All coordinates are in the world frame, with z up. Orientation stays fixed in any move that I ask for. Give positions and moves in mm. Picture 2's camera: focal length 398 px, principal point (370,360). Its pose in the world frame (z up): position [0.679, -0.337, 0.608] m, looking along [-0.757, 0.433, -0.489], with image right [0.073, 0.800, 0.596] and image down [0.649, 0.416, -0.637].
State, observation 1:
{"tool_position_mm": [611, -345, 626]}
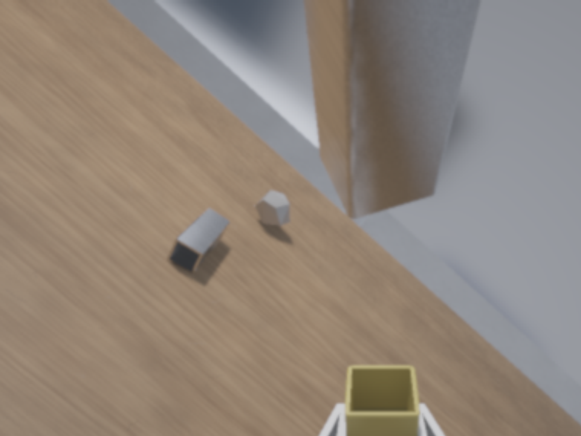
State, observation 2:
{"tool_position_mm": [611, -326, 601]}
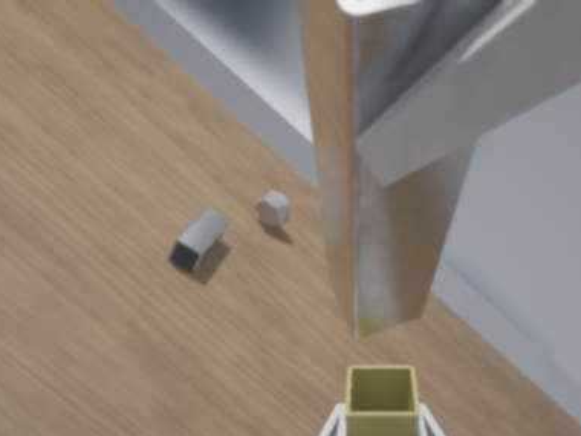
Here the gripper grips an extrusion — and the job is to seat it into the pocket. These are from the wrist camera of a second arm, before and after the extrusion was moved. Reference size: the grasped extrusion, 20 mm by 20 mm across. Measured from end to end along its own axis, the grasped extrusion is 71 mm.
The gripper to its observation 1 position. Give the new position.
[611, -345, 626]
